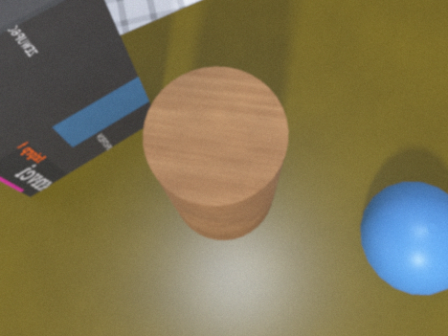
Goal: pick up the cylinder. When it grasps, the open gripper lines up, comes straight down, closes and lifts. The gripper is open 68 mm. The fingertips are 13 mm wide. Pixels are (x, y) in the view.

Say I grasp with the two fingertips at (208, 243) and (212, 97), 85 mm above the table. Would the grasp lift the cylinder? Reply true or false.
false
